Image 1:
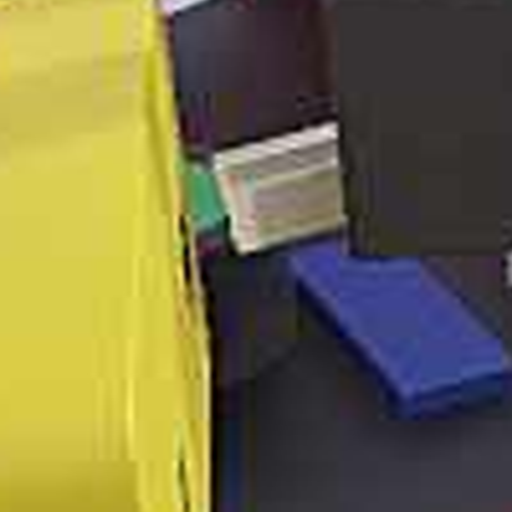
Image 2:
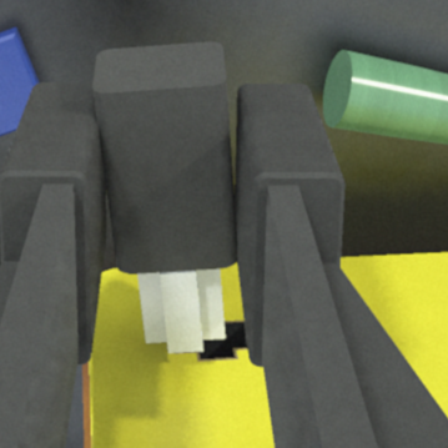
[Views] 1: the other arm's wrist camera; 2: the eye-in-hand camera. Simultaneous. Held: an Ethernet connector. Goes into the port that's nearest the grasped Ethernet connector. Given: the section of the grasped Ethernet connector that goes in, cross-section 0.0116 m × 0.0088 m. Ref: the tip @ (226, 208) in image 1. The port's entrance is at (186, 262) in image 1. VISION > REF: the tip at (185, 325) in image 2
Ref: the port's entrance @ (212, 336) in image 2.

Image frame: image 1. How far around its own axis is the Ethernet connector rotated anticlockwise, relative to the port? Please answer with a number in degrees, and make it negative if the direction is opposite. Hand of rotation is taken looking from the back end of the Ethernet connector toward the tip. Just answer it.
-6
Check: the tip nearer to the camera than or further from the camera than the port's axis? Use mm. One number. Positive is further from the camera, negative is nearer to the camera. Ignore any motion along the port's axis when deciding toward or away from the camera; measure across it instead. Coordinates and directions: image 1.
2.5
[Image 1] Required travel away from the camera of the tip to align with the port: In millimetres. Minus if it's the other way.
-2.5
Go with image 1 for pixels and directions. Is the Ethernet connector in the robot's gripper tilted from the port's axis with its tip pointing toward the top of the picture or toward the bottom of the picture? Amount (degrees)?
down, 11°
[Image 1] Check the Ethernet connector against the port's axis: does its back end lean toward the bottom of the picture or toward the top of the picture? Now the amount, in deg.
up, 11°
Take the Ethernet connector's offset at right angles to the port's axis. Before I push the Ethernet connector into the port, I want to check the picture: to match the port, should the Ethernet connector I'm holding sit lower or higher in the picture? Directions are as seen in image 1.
lower
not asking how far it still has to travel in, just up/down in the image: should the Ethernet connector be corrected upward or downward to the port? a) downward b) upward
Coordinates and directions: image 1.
a
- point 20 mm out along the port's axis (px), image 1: (366, 248)
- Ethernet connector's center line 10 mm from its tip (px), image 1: (312, 185)
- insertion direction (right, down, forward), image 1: [-0.99, 0.10, -0.13]
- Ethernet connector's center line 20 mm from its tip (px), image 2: (174, 217)
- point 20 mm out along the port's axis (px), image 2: (214, 219)
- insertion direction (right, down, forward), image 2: [0.00, 0.96, 0.27]
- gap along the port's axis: 4.8 mm
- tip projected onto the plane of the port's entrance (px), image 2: (185, 353)
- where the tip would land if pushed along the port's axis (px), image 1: (182, 212)
